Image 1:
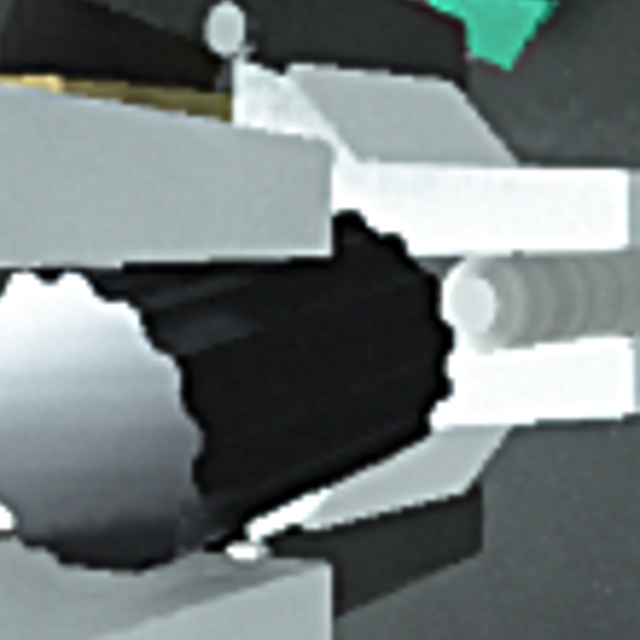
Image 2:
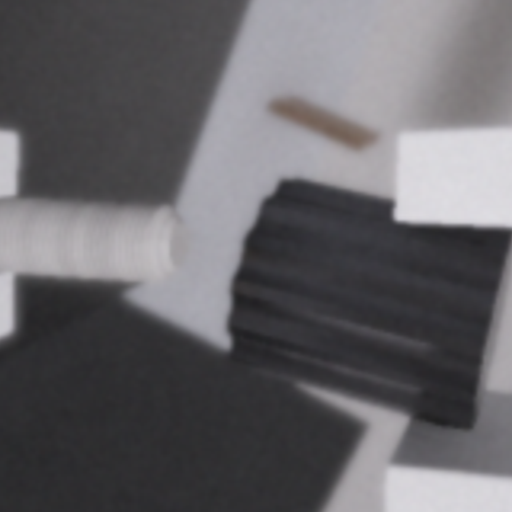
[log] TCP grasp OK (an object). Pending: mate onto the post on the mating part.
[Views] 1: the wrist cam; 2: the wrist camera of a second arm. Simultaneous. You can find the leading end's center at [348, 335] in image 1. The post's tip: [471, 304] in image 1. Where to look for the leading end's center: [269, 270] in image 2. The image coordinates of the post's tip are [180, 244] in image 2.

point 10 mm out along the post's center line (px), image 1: [368, 313]
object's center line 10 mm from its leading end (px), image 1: [223, 378]
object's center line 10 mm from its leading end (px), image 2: [381, 299]
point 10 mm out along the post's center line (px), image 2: [285, 251]
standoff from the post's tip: 9 mm
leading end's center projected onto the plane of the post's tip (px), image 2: [168, 263]
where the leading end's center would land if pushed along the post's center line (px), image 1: [444, 324]
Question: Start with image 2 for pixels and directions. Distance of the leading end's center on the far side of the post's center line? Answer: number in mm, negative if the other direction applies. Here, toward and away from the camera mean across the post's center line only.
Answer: -2
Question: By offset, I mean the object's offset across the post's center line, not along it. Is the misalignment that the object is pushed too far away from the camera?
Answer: No
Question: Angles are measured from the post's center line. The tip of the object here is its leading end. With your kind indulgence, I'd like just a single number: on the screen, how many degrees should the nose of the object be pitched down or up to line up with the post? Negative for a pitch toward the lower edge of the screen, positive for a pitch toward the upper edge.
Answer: -10°
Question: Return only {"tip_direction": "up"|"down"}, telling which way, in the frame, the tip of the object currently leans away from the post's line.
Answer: {"tip_direction": "up"}
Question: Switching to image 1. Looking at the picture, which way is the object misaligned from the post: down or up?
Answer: Down
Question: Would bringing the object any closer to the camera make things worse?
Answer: No
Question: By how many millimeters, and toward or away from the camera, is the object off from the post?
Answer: 2 mm away from the camera.
